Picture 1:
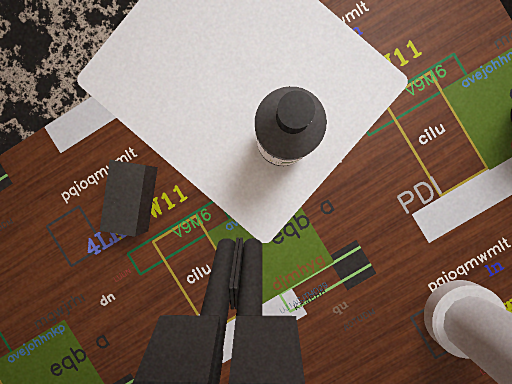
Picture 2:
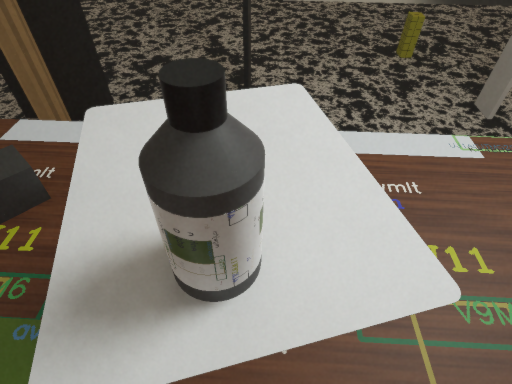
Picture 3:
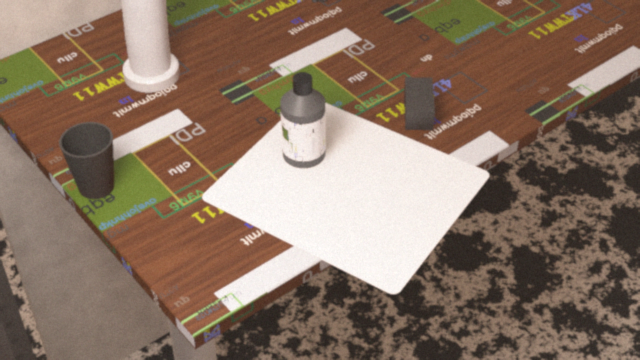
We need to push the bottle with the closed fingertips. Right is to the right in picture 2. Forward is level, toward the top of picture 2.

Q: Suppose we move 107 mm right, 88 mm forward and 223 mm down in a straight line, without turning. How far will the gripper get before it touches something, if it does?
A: About 121 mm
